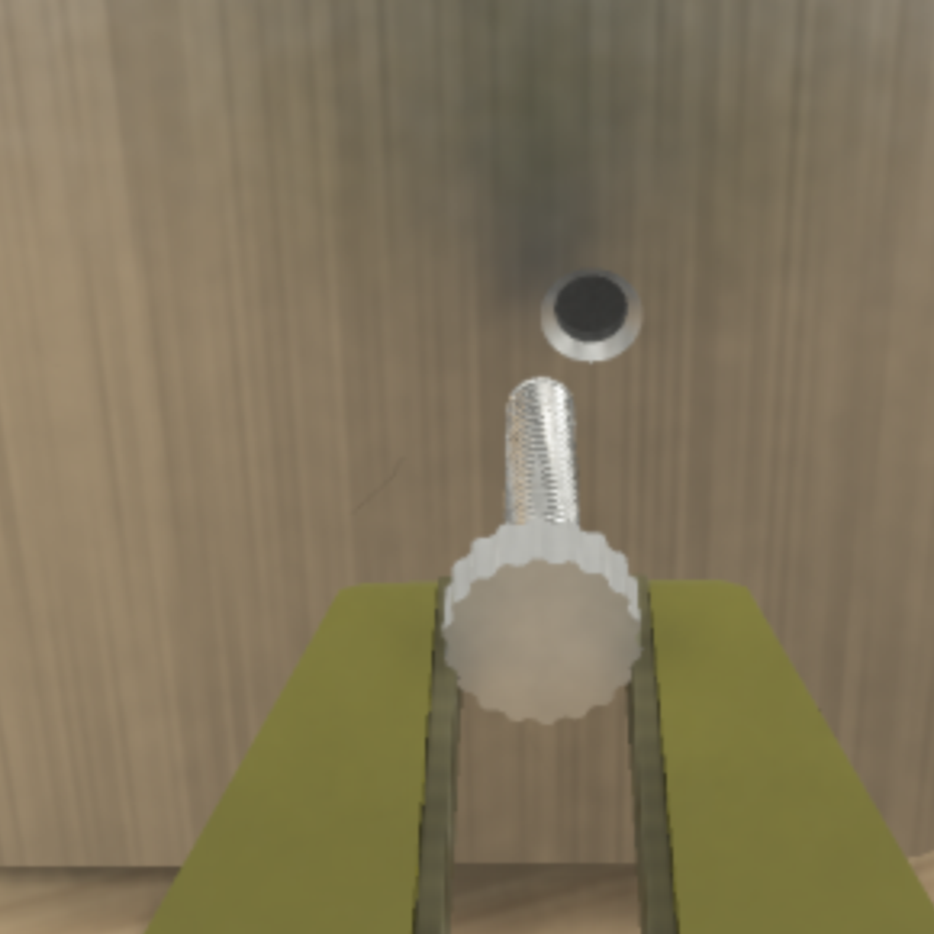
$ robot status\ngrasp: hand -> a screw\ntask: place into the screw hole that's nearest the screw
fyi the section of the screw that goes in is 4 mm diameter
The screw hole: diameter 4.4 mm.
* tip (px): (541, 407)
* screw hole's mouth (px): (591, 315)
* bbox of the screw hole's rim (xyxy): [554, 281, 628, 348]
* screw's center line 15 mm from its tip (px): (541, 542)
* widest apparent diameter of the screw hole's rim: 74 px
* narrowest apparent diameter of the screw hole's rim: 67 px
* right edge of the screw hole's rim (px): (628, 314)
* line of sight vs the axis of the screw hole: 25.3 degrees
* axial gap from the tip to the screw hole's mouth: 8 mm
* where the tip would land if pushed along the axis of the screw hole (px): (540, 345)
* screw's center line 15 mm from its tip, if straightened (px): (541, 542)

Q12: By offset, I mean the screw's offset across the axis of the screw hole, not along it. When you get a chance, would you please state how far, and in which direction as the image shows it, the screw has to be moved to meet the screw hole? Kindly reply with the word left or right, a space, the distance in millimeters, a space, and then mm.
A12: right 3 mm

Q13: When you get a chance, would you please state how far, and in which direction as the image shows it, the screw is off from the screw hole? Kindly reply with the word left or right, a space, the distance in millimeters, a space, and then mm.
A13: left 3 mm

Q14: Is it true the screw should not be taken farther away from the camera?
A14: Yes

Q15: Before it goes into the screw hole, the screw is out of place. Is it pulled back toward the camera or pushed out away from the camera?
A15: Pushed out

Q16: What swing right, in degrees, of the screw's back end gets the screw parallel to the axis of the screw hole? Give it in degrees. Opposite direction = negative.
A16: 0.0
